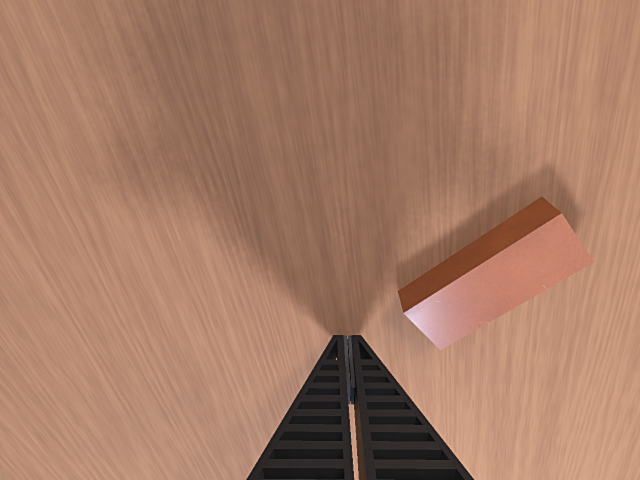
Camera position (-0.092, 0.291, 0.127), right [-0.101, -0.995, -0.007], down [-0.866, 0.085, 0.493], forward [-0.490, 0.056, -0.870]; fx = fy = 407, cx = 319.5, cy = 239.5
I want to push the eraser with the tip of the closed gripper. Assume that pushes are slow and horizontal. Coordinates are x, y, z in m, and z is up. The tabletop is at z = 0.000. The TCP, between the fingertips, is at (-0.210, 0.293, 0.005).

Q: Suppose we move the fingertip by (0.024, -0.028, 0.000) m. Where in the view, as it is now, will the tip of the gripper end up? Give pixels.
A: (418, 290)

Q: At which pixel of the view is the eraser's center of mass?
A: (488, 277)

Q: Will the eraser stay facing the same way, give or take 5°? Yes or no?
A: No
